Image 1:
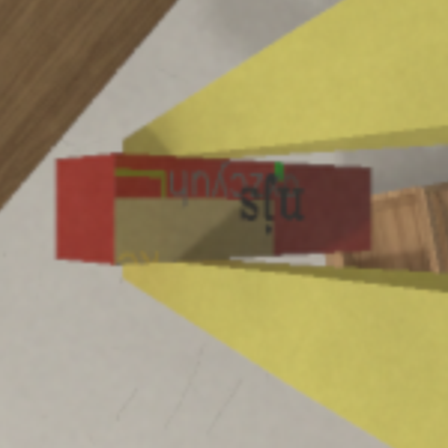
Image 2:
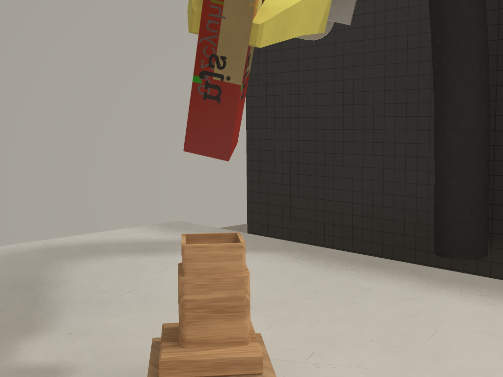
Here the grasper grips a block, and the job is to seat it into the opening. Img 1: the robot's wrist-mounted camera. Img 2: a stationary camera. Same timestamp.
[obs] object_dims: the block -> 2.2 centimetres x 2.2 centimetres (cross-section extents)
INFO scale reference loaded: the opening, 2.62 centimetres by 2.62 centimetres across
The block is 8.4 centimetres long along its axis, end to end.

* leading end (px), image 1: (336, 209)
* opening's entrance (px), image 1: (381, 239)
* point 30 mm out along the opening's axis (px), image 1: (357, 219)
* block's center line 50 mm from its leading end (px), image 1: (202, 209)
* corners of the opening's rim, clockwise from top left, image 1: (335, 208), (417, 192), (431, 272), (346, 285)
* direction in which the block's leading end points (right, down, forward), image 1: [0.80, 0.00, 0.60]
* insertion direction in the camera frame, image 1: [0.52, 0.23, 0.82]
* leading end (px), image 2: (211, 147)
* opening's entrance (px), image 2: (212, 238)
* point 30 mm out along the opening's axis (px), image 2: (211, 177)
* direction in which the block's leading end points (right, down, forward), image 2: [-0.17, 0.87, 0.47]
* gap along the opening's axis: 44.9 mm
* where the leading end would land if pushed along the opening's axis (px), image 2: (212, 239)
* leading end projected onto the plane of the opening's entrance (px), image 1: (376, 240)

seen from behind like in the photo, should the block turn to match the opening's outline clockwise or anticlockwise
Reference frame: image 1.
anticlockwise

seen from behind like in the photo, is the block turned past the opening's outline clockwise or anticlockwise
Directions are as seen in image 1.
clockwise

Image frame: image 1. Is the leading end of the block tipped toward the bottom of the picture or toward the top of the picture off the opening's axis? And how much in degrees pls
up, 9°

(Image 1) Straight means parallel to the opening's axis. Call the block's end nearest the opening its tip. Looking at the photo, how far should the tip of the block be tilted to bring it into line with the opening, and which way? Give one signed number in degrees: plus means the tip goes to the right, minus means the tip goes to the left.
-22°

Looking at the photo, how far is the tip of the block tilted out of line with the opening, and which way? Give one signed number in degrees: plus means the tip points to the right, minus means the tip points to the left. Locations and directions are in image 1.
22°

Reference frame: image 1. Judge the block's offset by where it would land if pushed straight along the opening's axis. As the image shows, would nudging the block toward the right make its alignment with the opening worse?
No

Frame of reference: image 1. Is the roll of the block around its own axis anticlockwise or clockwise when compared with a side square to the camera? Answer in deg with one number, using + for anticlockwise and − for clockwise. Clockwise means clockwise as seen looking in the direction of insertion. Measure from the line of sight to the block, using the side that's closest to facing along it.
0

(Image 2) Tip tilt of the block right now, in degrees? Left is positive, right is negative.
+9°
